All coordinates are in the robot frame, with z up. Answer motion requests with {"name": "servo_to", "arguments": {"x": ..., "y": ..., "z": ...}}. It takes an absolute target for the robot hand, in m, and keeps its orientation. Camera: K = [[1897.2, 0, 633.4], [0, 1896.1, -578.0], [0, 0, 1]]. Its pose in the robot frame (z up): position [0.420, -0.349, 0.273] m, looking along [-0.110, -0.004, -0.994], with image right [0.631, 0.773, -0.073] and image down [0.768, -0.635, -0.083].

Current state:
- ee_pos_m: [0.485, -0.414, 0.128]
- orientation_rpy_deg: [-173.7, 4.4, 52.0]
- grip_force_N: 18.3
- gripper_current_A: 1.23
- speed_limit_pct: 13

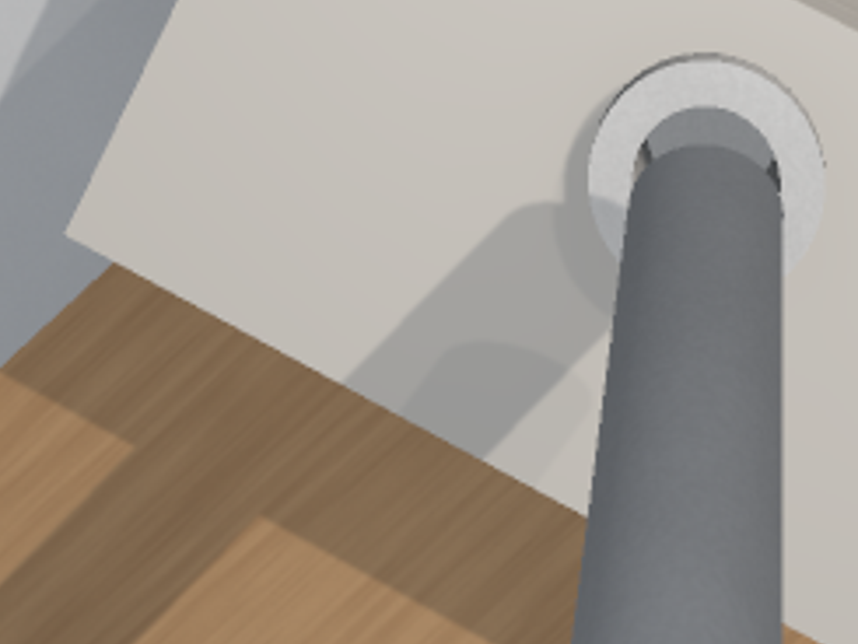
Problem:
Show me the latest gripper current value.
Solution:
1.23 A
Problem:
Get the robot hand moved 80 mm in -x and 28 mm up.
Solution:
{"name": "servo_to", "arguments": {"x": 0.405, "y": -0.414, "z": 0.156}}
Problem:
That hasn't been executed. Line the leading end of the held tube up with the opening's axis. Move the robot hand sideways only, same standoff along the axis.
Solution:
{"name": "servo_to", "arguments": {"x": 0.486, "y": -0.415, "z": 0.128}}
